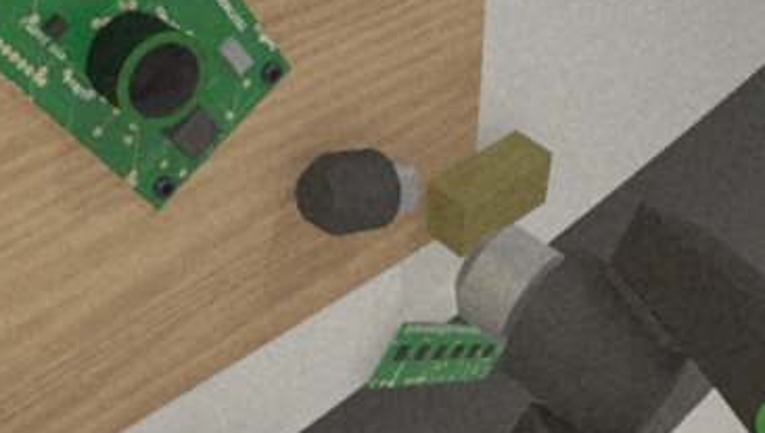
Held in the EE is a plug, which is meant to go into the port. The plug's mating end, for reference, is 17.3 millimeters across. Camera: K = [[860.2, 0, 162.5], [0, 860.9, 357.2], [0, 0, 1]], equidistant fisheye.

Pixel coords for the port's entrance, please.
(164, 81)
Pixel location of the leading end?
(477, 262)
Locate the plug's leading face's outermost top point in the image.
(498, 231)
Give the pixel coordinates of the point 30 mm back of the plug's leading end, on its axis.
(627, 371)
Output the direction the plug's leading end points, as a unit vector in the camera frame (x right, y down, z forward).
[-0.62, -0.58, 0.53]
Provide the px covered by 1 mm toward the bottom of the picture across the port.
4.8
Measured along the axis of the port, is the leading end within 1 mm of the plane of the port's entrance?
No
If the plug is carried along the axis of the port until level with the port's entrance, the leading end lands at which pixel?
(214, 75)
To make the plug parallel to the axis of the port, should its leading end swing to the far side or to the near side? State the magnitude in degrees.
Far side, 7.2 degrees
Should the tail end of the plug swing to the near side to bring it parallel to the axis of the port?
Yes
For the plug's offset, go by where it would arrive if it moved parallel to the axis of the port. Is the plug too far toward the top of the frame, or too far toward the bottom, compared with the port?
Too far toward the top
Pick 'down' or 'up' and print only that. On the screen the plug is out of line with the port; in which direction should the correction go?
down
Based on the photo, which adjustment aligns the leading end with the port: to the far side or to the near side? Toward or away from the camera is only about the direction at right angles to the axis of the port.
Near side
